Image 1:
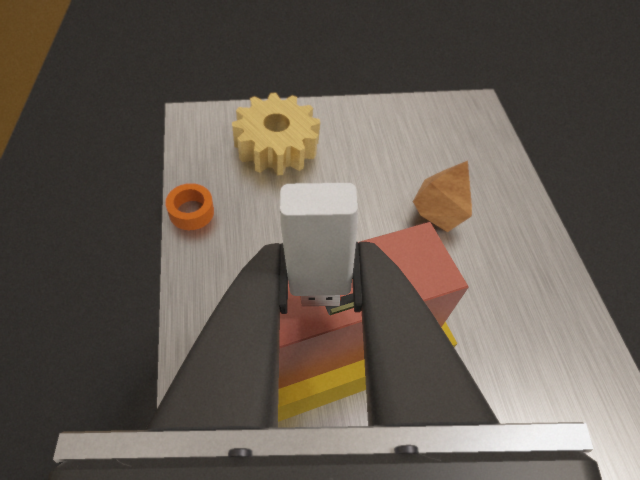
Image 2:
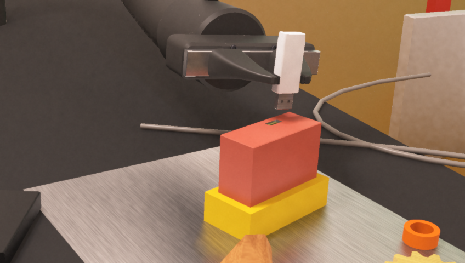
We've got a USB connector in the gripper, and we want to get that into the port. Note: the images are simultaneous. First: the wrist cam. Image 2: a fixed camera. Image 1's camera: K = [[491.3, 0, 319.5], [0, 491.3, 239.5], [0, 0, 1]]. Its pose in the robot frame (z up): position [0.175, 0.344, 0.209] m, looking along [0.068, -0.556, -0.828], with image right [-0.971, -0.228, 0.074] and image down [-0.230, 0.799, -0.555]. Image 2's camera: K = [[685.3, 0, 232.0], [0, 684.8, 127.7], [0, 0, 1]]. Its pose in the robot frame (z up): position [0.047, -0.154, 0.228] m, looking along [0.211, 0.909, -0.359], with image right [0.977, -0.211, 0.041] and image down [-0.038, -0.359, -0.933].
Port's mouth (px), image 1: [344, 303]
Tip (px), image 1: [320, 299]
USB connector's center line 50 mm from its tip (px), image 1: [318, 205]
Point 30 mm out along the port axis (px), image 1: [356, 255]
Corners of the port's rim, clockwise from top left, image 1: [323, 302], [358, 291], [364, 304], [329, 315]
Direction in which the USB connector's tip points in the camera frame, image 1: [0.01, 0.53, 0.85]
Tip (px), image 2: [282, 108]
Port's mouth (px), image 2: [273, 122]
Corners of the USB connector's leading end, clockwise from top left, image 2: [273, 107], [288, 107], [291, 109], [277, 109]
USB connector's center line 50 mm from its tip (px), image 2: [291, 36]
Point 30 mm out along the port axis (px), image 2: [276, 80]
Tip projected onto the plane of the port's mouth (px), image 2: [282, 119]
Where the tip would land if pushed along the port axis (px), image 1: [318, 311]
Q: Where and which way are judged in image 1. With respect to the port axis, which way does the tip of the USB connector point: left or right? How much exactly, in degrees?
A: Right, 4°
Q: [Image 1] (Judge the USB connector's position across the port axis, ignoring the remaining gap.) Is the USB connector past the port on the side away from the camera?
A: No
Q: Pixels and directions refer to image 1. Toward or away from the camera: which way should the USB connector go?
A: Away from the camera
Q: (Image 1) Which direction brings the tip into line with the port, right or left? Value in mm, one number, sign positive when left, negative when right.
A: -7.6
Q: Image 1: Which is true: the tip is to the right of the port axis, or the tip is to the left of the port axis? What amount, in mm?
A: Left, 7.6 mm
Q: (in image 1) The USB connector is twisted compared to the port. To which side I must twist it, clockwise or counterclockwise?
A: Counterclockwise
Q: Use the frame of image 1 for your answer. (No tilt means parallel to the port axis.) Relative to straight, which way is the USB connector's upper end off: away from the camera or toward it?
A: Its upper end is off toward the camera.
